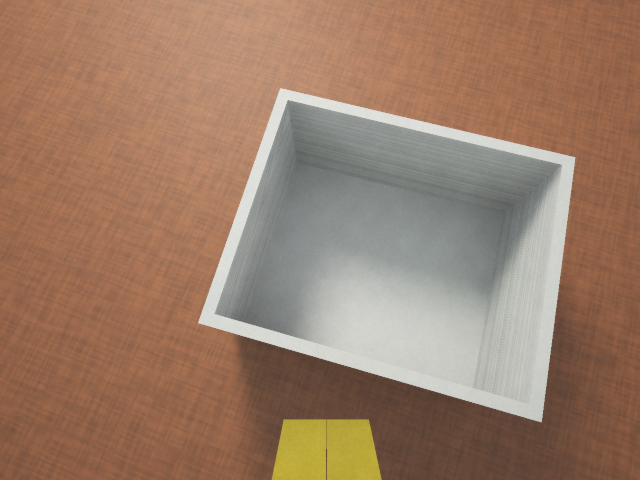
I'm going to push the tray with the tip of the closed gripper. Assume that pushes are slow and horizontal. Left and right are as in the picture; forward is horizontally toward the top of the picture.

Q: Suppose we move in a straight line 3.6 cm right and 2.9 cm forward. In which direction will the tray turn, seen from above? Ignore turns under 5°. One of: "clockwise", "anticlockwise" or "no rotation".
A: anticlockwise
